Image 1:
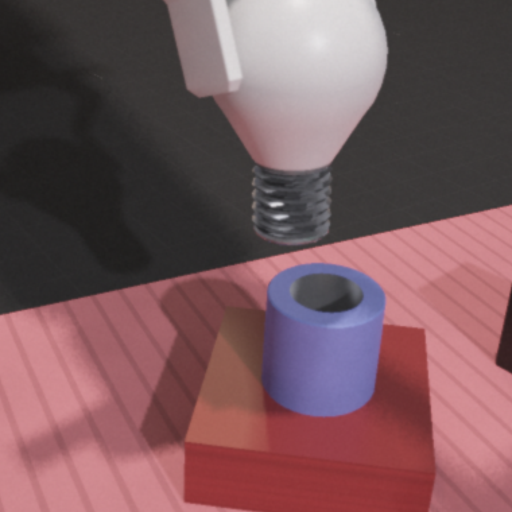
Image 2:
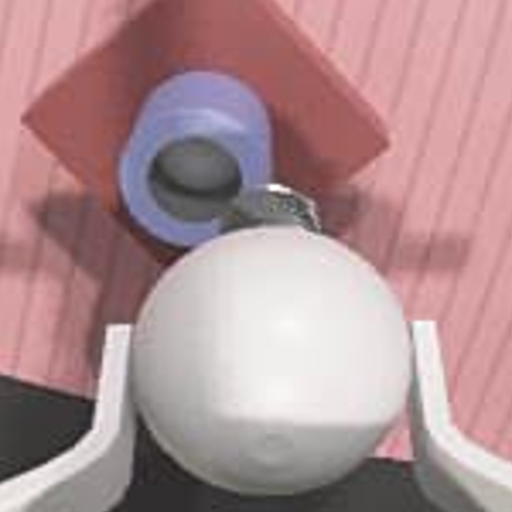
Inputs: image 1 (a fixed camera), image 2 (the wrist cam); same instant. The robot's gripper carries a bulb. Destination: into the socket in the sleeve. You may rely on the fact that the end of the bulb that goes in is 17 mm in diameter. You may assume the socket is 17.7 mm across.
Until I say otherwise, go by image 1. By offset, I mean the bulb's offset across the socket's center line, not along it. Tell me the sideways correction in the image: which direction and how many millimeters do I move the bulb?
Right, 9.3 mm
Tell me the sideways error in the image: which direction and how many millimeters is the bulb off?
Left, 9.3 mm
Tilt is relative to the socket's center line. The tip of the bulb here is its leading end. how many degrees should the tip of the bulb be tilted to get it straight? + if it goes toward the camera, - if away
-2°
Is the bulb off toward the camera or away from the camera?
toward the camera
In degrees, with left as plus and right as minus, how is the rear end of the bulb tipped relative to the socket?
+3°
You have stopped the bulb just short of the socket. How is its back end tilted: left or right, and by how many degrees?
Left, 3°
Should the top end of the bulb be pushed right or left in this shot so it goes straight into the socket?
Right.
